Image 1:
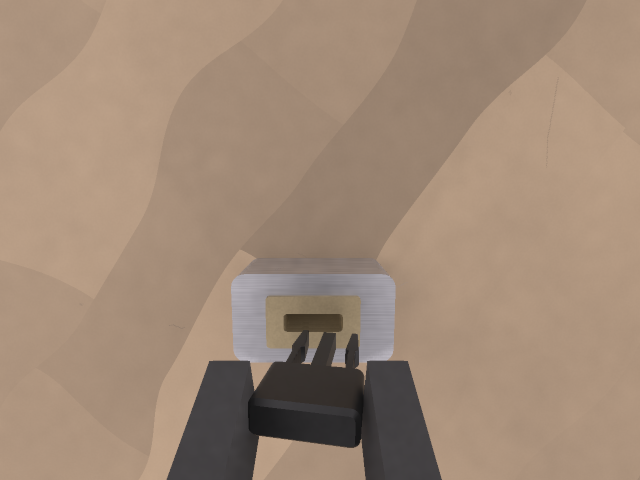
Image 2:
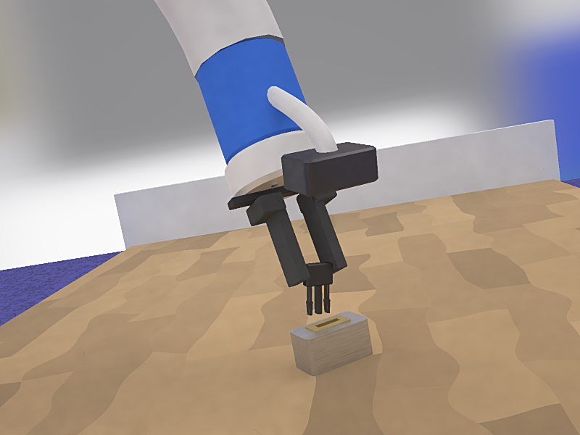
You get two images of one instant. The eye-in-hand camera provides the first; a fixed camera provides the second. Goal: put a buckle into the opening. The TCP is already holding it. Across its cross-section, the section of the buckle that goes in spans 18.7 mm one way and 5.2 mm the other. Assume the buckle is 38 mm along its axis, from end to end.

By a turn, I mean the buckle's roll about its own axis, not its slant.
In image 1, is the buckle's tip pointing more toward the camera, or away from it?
Away
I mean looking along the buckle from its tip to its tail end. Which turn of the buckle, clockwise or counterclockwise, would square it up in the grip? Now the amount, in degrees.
0°
